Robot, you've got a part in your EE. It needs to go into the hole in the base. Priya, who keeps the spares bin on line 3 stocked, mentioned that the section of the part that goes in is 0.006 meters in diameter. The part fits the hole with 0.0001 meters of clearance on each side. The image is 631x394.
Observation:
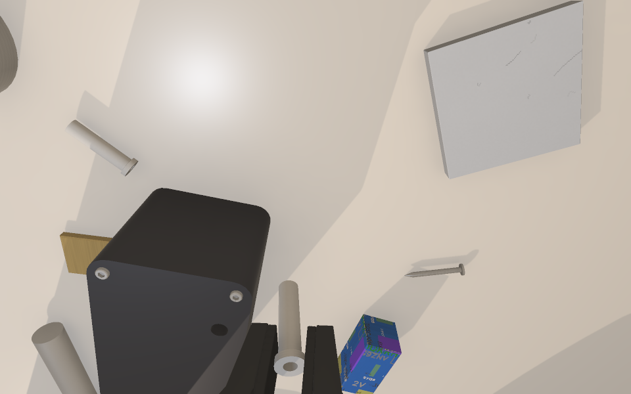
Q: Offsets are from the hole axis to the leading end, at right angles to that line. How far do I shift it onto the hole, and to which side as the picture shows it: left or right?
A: 19 mm to the left

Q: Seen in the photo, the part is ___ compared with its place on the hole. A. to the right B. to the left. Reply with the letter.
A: A

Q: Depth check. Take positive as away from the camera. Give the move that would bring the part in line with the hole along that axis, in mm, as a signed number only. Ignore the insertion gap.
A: +32

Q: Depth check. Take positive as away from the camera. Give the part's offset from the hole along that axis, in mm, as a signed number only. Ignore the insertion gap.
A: -32

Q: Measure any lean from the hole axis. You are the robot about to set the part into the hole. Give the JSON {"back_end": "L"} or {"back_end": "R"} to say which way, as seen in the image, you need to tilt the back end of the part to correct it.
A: {"back_end": "L"}
